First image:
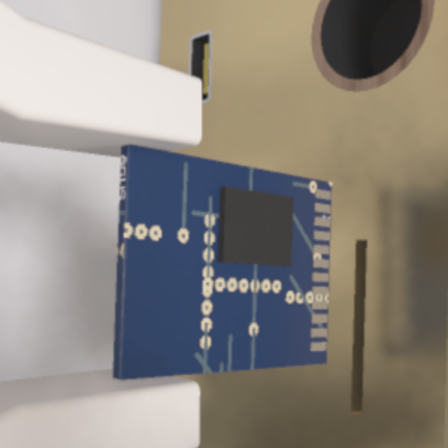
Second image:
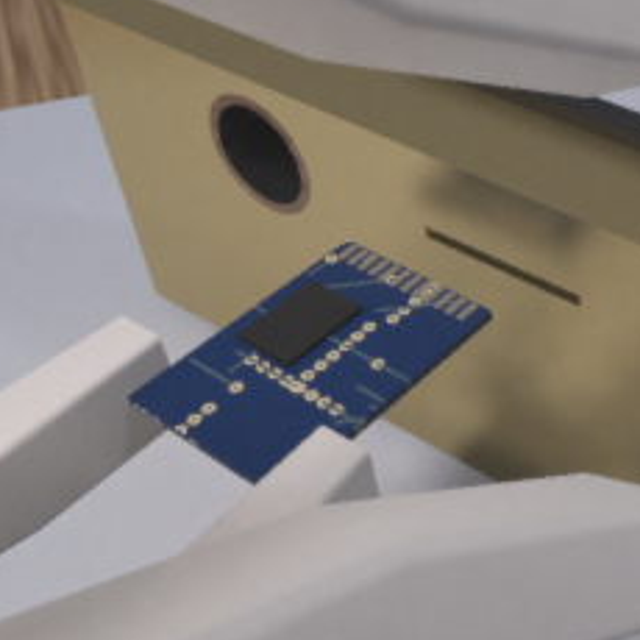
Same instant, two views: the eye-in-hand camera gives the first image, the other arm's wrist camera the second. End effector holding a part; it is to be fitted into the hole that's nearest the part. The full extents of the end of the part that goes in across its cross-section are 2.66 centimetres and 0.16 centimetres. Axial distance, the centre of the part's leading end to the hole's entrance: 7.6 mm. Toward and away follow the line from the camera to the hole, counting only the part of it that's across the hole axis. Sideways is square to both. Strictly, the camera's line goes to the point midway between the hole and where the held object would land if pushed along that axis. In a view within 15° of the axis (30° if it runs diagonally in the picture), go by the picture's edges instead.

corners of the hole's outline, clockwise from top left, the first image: (355, 239), (367, 239), (361, 415), (350, 412)

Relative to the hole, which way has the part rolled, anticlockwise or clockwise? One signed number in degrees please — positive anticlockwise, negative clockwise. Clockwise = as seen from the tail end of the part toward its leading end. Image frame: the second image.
2

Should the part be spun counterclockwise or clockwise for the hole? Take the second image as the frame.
Clockwise
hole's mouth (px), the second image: (500, 265)
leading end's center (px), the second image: (418, 277)
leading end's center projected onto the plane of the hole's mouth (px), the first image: (356, 272)
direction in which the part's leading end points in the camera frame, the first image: [0.78, 0.05, 0.62]
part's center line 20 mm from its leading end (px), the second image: (311, 361)
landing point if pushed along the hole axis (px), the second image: (453, 248)

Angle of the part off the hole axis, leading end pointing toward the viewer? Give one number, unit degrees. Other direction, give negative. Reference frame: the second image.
1

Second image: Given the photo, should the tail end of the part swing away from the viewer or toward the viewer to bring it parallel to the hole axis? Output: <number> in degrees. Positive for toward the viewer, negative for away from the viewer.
1

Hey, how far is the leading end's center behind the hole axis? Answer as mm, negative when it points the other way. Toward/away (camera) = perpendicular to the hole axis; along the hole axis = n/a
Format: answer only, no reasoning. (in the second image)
6

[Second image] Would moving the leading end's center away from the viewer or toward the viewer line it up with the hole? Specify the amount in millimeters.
6 mm toward
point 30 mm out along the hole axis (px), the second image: (350, 398)
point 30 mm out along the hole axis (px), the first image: (218, 339)
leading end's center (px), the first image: (325, 272)
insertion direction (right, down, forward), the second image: [0.55, -0.55, 0.63]

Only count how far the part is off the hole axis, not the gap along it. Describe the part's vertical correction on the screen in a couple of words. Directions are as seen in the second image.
Move it down

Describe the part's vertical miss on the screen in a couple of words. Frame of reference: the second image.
Too far up
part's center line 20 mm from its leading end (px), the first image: (230, 267)
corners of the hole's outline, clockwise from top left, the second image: (424, 225), (580, 296), (580, 307), (425, 236)
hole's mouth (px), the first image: (358, 327)
